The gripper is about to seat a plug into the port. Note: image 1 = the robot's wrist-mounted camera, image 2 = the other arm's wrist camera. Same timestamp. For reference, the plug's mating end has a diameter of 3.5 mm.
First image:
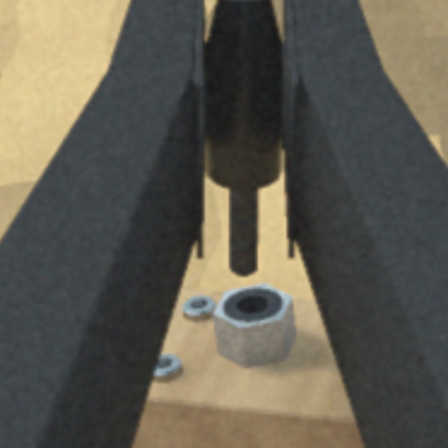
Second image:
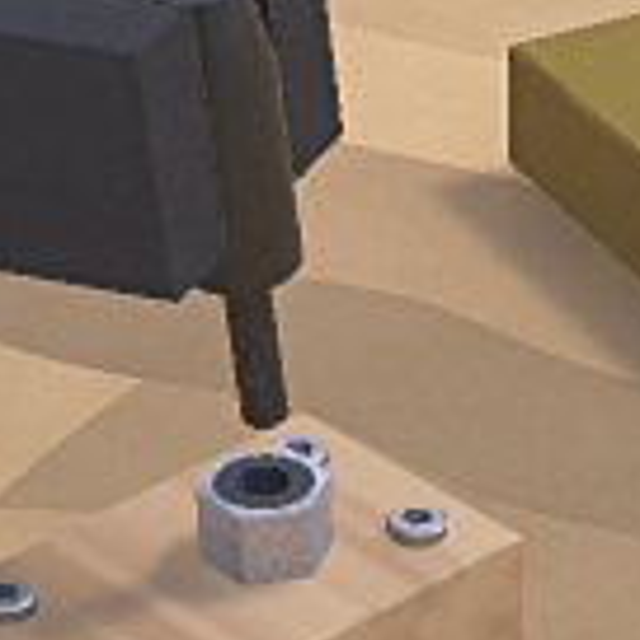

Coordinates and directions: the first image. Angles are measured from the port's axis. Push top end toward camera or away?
away

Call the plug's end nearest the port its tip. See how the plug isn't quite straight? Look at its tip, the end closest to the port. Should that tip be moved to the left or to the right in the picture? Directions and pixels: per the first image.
Right

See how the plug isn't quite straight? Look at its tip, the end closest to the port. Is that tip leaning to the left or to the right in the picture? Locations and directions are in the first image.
Left

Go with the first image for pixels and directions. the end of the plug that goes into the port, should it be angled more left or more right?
right

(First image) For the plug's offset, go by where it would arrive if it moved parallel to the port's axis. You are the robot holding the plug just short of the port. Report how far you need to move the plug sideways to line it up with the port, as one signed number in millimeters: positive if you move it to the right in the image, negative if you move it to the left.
+1 mm

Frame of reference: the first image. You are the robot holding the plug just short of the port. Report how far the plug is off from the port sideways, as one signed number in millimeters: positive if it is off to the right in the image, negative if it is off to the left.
-1 mm

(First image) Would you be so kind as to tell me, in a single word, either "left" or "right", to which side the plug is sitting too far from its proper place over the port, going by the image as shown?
left
